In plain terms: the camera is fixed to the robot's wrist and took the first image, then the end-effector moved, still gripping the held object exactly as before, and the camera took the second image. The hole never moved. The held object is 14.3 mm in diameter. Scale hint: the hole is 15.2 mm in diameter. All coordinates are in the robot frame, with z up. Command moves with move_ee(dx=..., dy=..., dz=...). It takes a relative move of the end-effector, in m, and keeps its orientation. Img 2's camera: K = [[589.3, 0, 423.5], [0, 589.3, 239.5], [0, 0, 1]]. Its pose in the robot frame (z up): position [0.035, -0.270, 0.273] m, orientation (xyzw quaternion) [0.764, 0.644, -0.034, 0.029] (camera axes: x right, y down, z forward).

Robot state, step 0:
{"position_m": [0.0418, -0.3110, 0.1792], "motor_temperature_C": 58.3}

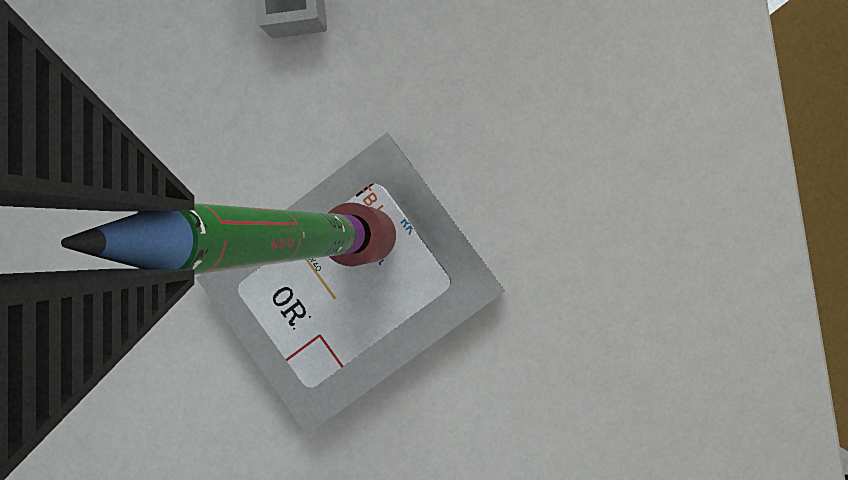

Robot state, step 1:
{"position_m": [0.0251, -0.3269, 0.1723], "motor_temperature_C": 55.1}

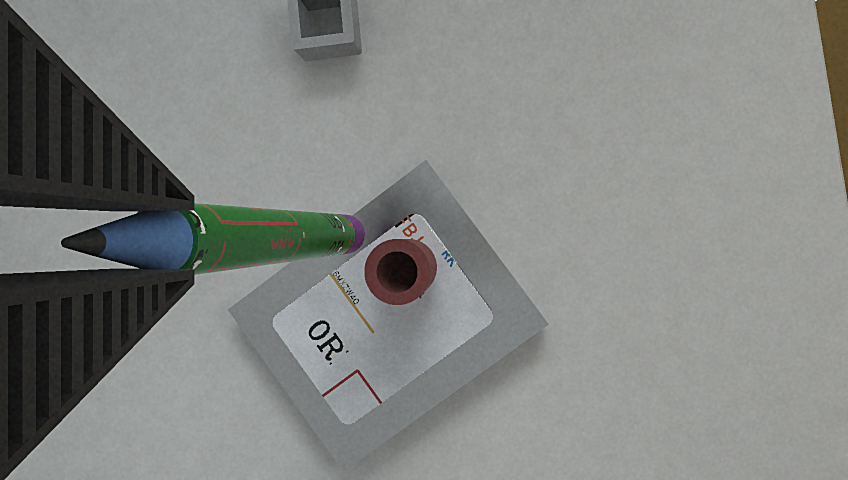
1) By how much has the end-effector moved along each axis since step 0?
[-0.0167, -0.0159, -0.0069]

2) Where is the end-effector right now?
[0.0251, -0.3269, 0.1723]
